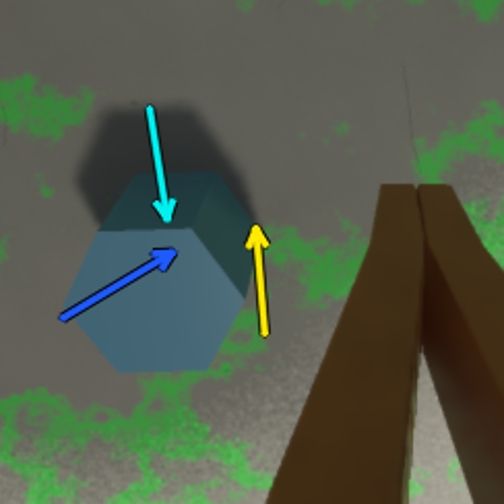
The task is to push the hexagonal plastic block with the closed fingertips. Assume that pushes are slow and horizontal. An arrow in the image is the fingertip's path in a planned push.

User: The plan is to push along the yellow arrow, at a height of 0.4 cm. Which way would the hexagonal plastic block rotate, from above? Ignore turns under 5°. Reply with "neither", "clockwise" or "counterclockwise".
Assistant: counterclockwise
